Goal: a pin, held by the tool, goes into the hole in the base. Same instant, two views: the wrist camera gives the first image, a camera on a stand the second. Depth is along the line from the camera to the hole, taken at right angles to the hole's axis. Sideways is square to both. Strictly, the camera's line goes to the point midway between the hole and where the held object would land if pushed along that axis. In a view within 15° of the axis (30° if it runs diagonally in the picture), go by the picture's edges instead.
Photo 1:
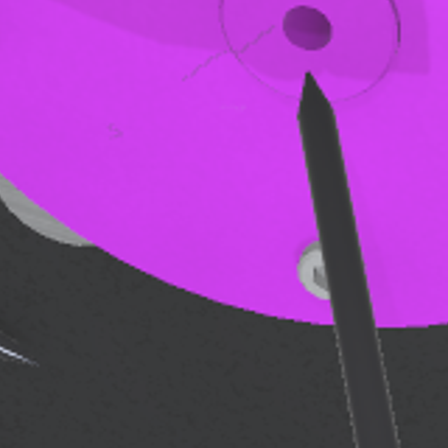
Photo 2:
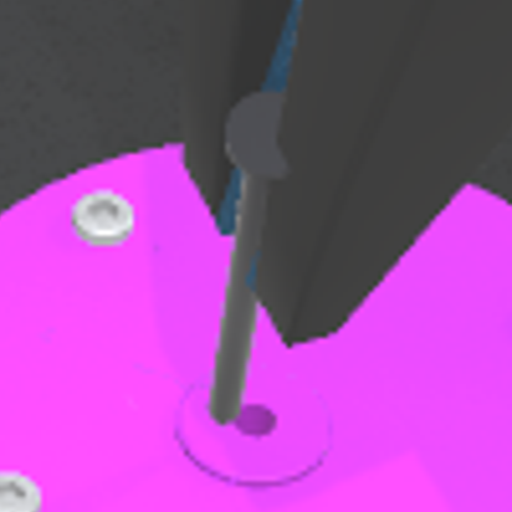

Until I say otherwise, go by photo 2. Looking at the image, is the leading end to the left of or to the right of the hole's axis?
left

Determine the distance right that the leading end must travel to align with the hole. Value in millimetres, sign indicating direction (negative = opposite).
3.2

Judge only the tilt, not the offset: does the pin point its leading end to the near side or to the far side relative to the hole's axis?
far side

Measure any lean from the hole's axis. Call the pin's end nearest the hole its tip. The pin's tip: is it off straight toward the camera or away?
Away, by 23°.

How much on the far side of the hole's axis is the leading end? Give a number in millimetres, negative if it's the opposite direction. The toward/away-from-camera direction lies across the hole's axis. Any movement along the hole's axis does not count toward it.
-2.1

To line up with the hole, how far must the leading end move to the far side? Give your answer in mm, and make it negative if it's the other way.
2.1

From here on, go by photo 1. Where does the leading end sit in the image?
[308, 73]

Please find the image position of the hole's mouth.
[307, 28]

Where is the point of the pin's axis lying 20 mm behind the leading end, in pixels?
[342, 255]

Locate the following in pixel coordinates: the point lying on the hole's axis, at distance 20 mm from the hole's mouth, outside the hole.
[249, 169]

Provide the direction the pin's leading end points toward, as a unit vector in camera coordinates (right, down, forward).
[-0.20, -0.84, 0.50]

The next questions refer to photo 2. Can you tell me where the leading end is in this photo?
[221, 424]

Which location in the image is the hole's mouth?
[254, 420]

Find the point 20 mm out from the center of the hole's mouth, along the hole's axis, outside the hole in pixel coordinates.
[279, 277]

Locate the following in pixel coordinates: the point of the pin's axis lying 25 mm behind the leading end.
[236, 333]

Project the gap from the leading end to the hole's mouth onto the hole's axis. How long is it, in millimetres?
1.0 mm

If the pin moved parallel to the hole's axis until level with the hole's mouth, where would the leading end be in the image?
[220, 431]

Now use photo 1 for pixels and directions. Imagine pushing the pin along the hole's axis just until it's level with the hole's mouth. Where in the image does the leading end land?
[310, 66]
